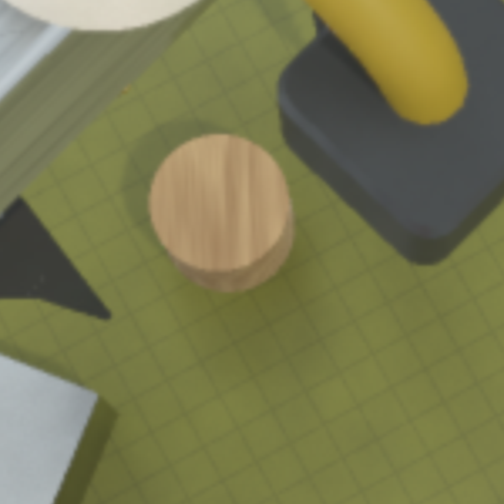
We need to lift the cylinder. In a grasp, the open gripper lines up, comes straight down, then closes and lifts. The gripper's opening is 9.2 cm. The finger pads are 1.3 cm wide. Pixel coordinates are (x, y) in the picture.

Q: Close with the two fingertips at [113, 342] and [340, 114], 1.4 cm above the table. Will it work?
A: Yes.
